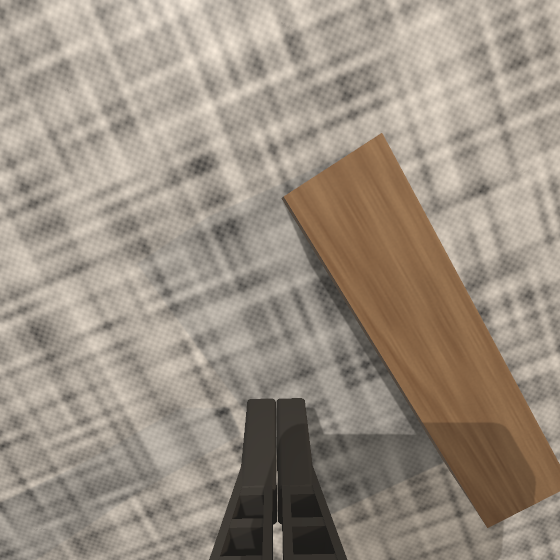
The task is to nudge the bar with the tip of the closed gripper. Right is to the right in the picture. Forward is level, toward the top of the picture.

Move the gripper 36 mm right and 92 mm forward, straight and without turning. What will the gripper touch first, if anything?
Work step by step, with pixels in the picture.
Path of the gripper's tip: (276, 414) to (397, 135)
Height above the table: 16 mm to 16 mm
After 37 mm, a finger hits the bar at (347, 301).
Answer: The bar
